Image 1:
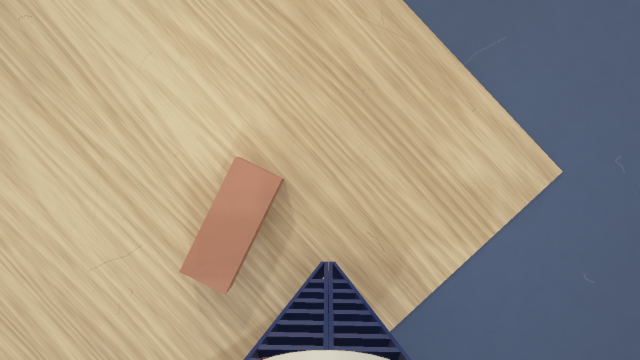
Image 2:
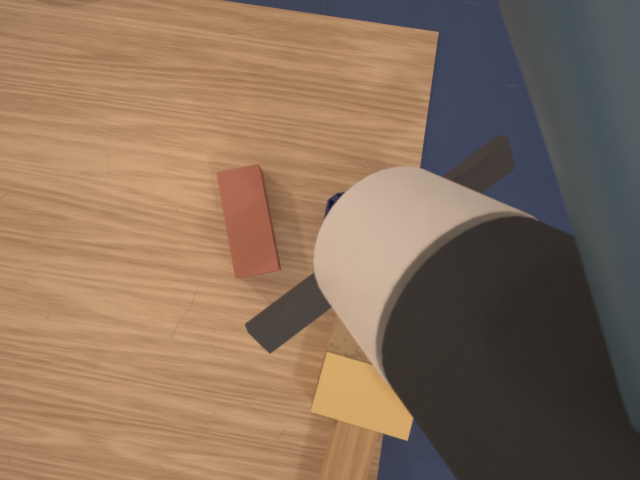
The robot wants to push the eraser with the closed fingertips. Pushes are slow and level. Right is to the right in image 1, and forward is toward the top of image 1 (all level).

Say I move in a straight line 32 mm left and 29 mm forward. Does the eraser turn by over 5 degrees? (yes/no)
yes

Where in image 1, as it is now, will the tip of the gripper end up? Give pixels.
(249, 198)
